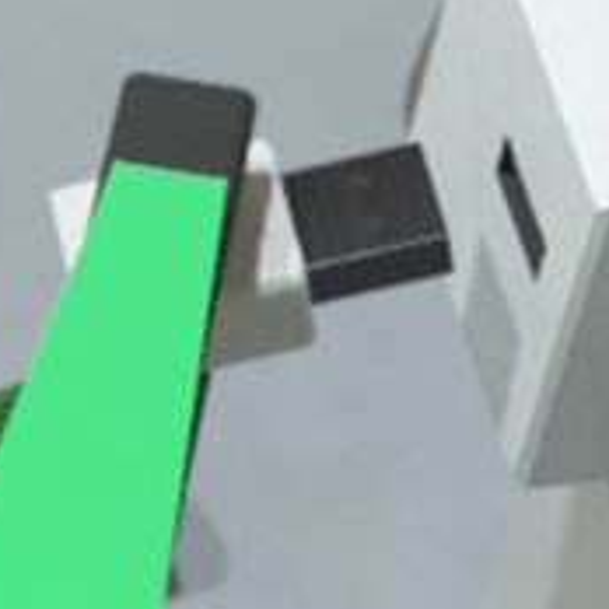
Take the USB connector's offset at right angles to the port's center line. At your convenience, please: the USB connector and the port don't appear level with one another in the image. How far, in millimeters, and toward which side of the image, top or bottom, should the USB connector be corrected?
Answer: Toward the bottom, 0.9 mm
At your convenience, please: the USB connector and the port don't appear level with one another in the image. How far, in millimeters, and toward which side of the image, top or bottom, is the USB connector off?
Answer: Toward the top, 0.9 mm
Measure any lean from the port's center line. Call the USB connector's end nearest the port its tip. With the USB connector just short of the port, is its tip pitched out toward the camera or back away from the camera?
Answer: Out toward the camera
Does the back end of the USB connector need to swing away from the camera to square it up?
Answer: No
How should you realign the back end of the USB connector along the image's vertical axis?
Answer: Tilt it up
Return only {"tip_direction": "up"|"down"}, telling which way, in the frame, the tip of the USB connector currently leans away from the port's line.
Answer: {"tip_direction": "up"}
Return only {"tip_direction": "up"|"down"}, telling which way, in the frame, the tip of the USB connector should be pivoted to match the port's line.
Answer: {"tip_direction": "down"}
